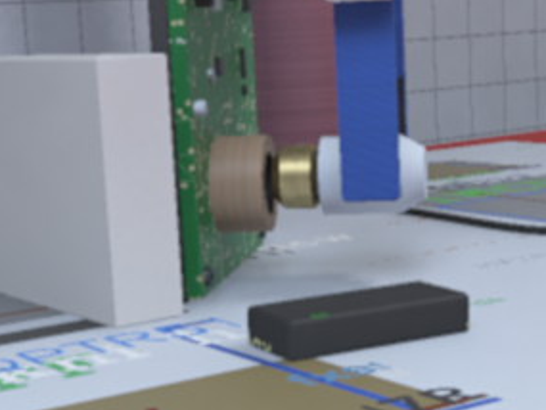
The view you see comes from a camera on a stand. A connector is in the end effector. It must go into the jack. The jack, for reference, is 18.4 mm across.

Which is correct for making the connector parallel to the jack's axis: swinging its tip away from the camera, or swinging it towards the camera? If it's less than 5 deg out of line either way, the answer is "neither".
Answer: neither

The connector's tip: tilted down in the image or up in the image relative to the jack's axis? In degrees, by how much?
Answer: 0 deg

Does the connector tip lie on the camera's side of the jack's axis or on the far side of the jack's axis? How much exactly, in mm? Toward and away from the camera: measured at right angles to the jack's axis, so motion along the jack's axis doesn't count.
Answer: Can't tell exactly from this view: somewhere between 14.0 mm to the camera's side and 0.0 mm. I'd look again from closer, or from another side.
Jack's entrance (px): [270, 183]
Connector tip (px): [275, 177]
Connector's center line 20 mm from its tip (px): [344, 175]
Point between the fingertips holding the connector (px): [377, 193]
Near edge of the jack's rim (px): [264, 183]
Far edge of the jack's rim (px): [275, 183]
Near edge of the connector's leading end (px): [271, 177]
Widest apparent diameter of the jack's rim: 63 px
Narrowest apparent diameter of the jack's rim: 11 px
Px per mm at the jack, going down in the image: 3.4
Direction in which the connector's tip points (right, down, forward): [-0.99, 0.02, 0.16]
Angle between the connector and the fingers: 90 deg
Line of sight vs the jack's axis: 80 deg
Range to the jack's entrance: 42.0 cm
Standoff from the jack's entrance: 2.7 mm
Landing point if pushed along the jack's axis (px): [266, 178]
